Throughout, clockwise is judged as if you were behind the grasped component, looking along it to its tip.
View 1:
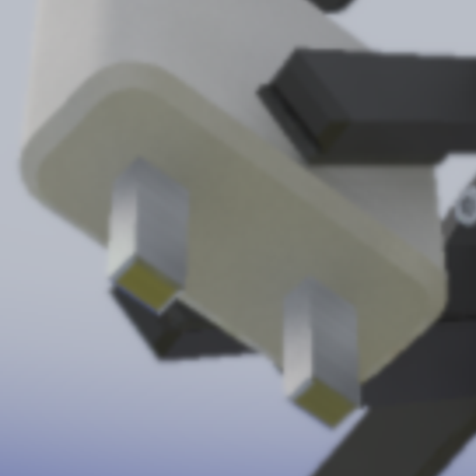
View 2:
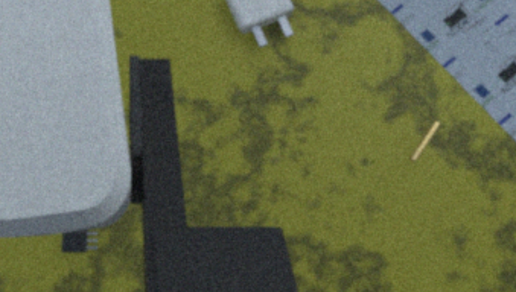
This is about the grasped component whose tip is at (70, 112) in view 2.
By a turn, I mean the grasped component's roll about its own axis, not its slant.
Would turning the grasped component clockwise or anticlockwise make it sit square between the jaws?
Clockwise
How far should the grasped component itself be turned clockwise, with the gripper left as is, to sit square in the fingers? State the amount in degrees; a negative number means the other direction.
7
